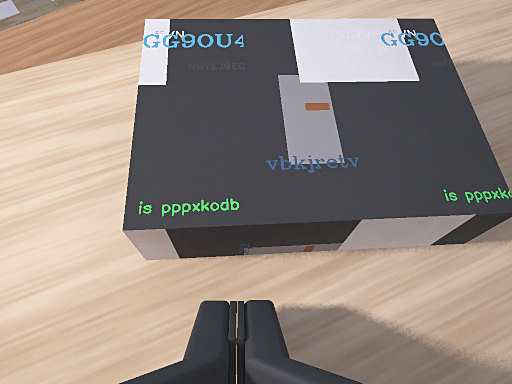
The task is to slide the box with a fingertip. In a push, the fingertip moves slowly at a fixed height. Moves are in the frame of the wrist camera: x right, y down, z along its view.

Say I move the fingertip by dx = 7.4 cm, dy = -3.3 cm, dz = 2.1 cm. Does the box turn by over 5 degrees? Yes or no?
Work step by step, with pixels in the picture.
The push goes from (236, 322) to (430, 216).
In the picture, it goes mostly right.
The center of mass is at (301, 129). Projected to the push's height, it's at (299, 137).
The push's line passes below the center of mass.
Pushing right, below the center of mass, turns it counterclockwise.
Answer: Yes

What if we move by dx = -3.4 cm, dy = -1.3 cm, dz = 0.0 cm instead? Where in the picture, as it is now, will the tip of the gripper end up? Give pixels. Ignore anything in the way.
(135, 281)

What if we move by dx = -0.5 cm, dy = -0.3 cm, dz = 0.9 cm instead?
(223, 305)

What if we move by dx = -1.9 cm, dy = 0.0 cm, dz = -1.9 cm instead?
(165, 347)
